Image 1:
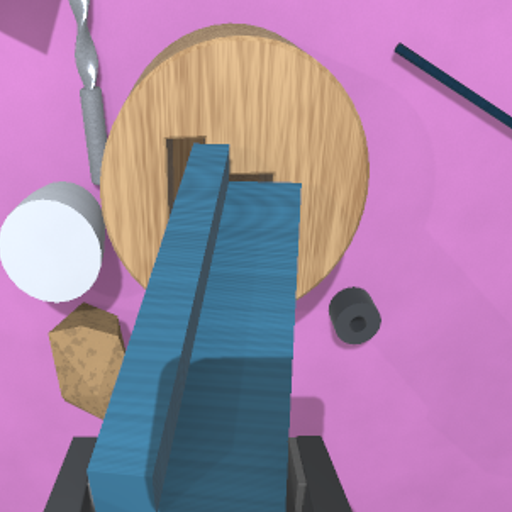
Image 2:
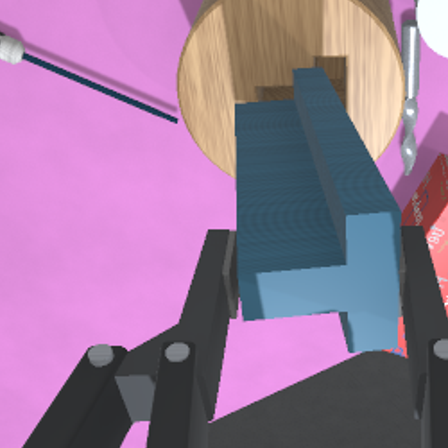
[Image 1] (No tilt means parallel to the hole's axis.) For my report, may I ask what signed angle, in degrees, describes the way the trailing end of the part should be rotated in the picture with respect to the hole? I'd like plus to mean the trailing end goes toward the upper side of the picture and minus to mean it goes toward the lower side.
+11°
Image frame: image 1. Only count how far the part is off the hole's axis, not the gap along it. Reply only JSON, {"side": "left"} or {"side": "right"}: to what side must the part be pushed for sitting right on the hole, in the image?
{"side": "left"}
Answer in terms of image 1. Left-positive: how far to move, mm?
9 mm
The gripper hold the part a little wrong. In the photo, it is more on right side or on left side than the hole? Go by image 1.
Right side
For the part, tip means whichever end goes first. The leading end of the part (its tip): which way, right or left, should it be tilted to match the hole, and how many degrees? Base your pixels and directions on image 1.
Left, 7°
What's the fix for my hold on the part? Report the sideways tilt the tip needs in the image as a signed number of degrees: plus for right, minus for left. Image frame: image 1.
-7°
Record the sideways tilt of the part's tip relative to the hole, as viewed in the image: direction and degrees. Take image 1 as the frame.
Right, 7°
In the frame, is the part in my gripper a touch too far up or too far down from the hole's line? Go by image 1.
up
